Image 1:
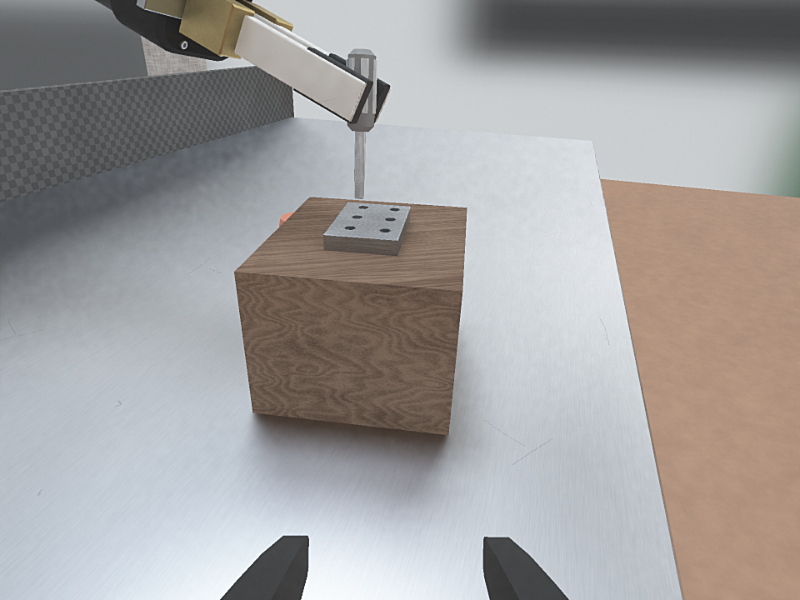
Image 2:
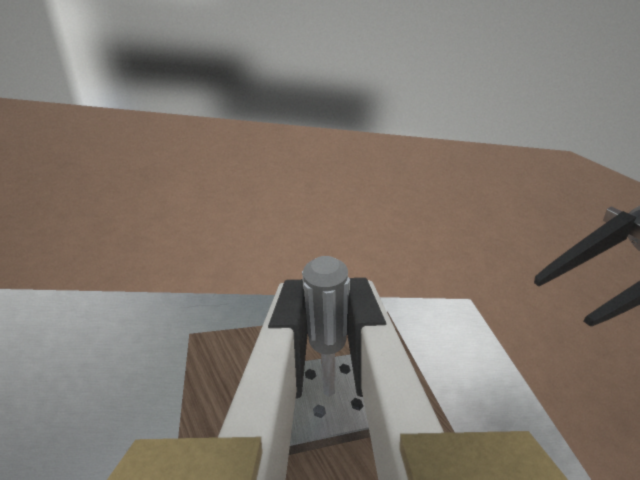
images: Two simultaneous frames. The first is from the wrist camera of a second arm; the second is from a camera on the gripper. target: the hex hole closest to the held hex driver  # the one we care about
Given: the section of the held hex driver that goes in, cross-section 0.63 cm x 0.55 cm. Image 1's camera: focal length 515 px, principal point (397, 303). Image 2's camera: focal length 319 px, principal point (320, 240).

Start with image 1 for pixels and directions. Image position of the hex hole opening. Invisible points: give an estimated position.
(357, 217)
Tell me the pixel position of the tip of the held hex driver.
(359, 198)
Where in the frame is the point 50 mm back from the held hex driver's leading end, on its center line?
(360, 110)
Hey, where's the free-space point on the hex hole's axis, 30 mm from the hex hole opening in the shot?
(356, 168)
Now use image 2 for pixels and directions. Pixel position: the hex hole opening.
(319, 411)
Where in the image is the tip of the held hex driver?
(329, 391)
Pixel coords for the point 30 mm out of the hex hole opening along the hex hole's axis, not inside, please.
(326, 376)
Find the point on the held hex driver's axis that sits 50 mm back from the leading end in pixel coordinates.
(327, 324)
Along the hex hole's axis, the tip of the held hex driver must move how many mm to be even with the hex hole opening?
13.2 mm
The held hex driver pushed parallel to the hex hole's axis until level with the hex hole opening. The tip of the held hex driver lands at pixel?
(325, 405)
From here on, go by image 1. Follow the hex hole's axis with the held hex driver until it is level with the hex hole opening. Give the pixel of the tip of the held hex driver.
(359, 219)
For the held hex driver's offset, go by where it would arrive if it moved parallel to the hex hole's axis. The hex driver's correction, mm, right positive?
-1.3 mm
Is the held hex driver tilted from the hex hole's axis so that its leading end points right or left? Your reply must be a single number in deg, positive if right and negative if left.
-1.6
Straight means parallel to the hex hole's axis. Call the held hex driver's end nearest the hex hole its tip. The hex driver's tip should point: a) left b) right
b
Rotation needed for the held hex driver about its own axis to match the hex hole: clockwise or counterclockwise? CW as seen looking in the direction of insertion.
counterclockwise
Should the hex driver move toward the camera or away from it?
away
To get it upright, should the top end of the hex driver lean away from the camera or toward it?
toward
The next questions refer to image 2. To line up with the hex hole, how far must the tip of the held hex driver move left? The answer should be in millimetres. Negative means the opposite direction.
2.5
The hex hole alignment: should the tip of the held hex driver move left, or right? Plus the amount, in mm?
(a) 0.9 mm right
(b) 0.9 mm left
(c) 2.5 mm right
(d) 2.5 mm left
d
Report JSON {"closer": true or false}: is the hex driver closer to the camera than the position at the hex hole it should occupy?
{"closer": false}
